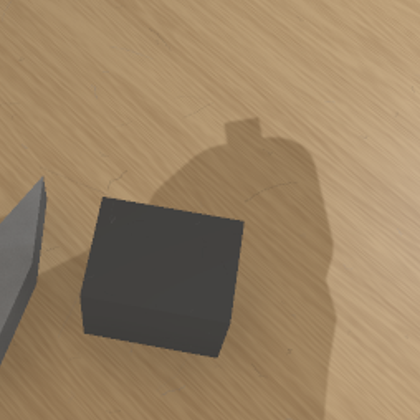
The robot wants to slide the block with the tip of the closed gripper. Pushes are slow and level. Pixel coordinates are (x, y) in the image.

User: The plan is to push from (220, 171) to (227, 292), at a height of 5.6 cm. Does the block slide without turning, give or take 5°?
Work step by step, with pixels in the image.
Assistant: In the image, it goes mostly down.
The center of mass is at (161, 279). Projected to the push's height, it's at (163, 262).
The push's line passes right of the center of mass.
Pushing down, right of the center of mass, turns it clockwise.
Answer: No.
